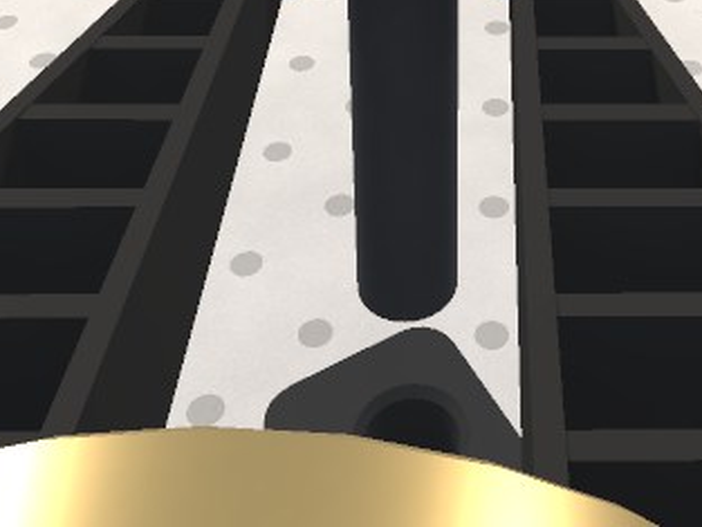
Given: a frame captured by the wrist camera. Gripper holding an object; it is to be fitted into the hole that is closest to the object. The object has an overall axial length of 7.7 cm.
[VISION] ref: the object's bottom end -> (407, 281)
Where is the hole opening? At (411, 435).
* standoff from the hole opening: 32.7 mm
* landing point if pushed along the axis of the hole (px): (411, 437)
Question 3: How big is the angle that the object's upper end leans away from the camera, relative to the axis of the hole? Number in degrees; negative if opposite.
0
